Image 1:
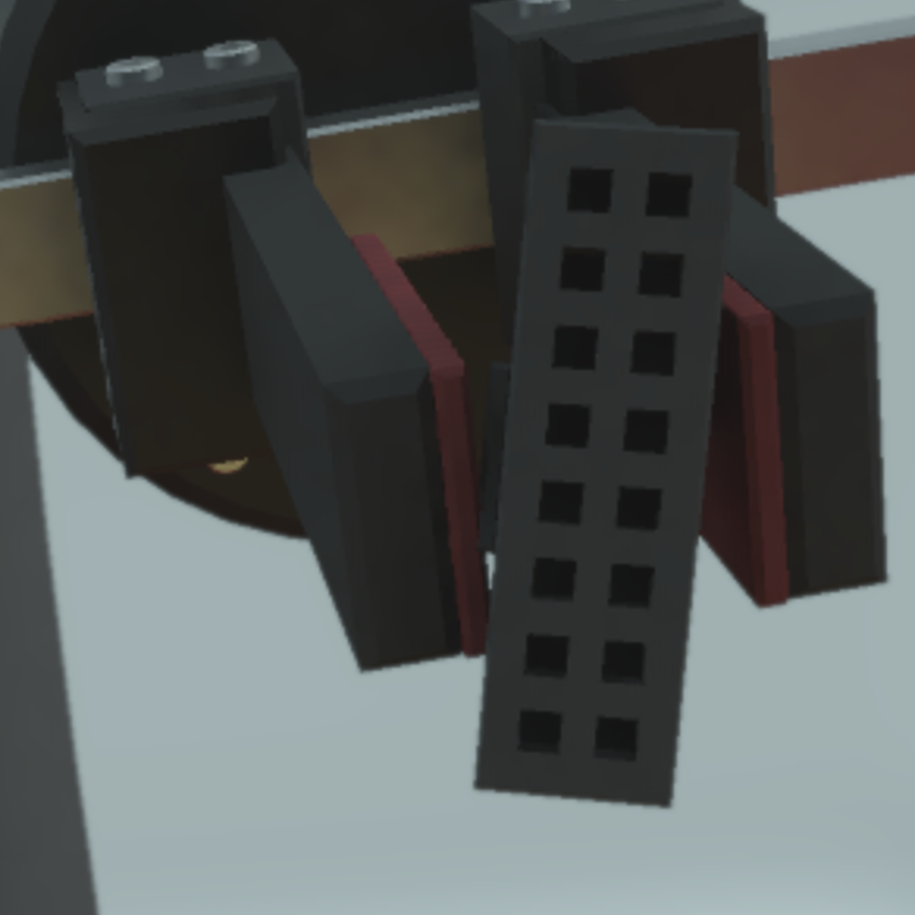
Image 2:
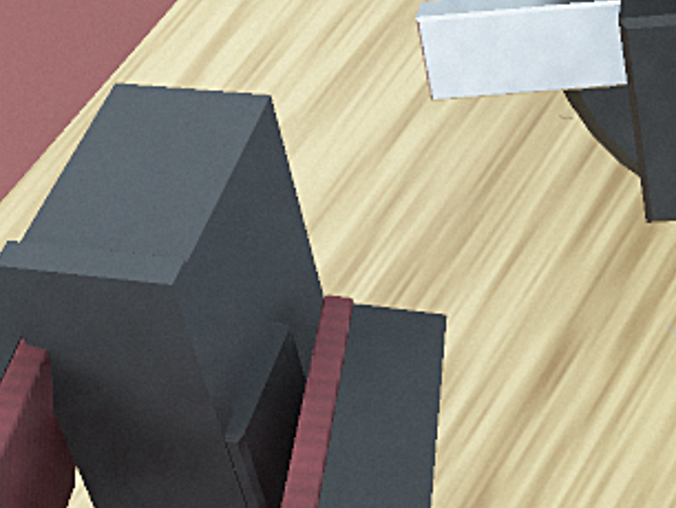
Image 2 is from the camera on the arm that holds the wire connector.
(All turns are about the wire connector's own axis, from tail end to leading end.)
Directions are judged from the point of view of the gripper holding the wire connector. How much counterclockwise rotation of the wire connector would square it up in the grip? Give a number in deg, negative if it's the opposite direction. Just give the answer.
-14
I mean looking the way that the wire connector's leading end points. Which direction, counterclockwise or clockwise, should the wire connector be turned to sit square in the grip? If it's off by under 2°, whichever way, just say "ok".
clockwise
